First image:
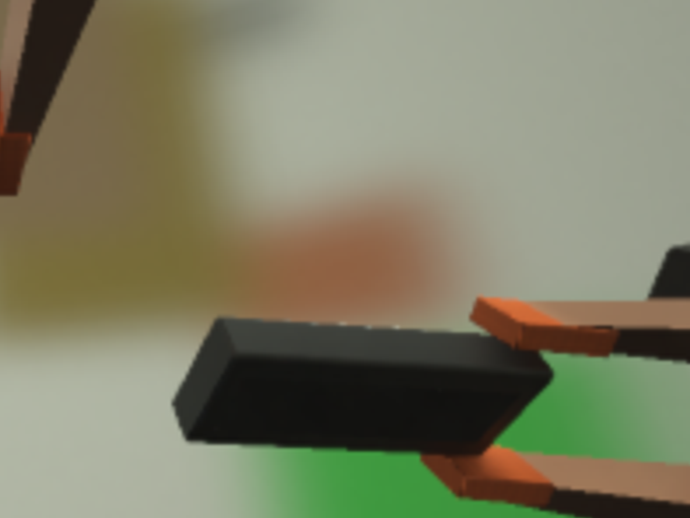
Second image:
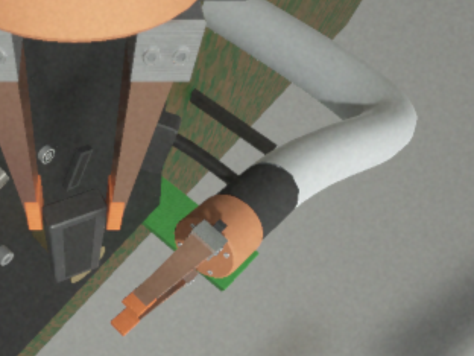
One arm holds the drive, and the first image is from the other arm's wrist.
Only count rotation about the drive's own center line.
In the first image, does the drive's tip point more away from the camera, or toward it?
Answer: toward

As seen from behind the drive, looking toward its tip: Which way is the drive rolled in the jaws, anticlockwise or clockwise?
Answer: anticlockwise

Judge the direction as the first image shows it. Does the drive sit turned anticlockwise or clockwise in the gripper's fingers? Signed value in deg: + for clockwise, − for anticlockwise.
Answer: 22
